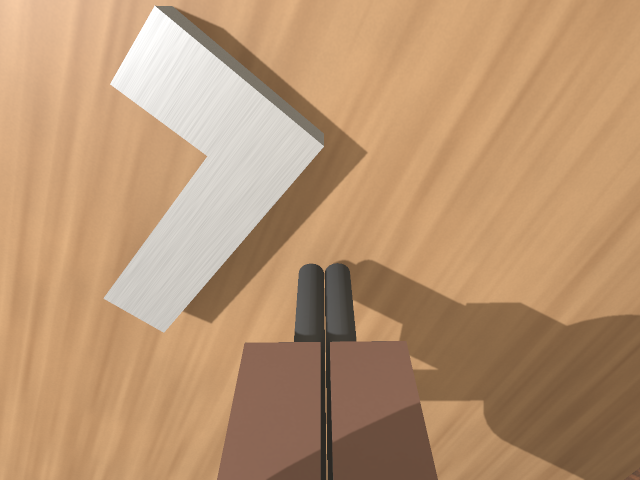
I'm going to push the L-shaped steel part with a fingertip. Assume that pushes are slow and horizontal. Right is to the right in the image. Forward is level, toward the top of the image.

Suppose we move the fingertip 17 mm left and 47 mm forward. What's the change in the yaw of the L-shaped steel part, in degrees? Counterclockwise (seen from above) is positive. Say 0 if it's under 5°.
25

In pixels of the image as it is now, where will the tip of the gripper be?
(263, 135)
